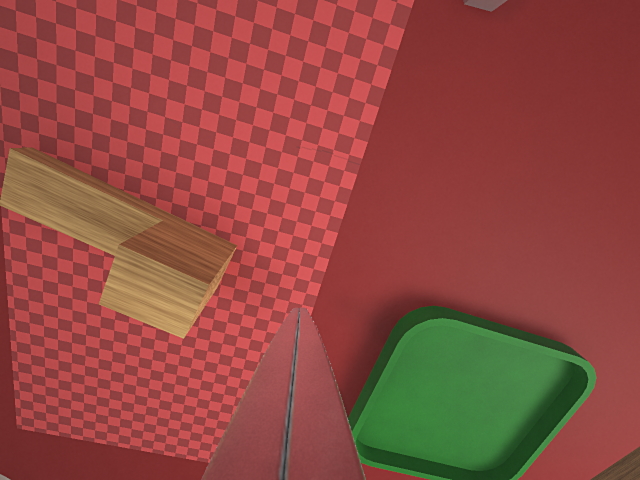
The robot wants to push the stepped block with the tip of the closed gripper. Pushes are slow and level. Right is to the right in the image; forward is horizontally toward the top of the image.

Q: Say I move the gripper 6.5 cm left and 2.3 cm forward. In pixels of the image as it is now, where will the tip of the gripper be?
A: (176, 274)

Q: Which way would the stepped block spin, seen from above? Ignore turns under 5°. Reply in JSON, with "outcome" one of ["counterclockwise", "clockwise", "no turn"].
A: {"outcome": "no turn"}
